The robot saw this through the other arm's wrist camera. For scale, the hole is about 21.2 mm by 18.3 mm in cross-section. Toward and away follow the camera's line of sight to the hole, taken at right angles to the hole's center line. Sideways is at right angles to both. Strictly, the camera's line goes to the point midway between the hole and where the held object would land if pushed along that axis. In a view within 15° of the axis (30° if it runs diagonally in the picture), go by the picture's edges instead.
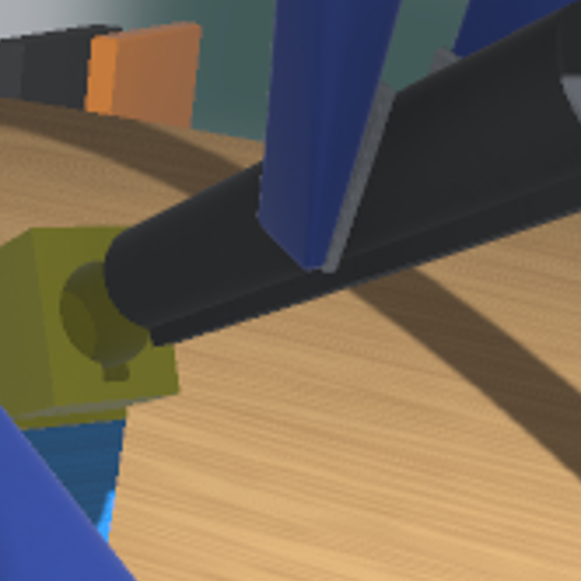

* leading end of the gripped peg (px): [148, 277]
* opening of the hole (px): [107, 312]
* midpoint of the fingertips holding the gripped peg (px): [359, 241]
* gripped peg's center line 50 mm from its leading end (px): [330, 200]
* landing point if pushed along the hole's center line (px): [128, 286]
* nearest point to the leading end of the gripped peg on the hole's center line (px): [127, 304]
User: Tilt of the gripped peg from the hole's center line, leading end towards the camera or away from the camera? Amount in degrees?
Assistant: 0.0°
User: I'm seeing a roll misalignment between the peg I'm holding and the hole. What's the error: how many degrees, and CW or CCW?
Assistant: 3.7° CCW
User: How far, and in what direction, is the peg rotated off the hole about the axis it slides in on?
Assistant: 3.7 degrees counterclockwise
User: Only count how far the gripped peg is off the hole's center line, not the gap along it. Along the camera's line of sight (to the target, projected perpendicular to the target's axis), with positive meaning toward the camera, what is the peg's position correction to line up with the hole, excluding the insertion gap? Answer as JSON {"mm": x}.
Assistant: {"mm": 5.9}
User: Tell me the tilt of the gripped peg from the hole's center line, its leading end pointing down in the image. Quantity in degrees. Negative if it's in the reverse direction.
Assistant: 0.0
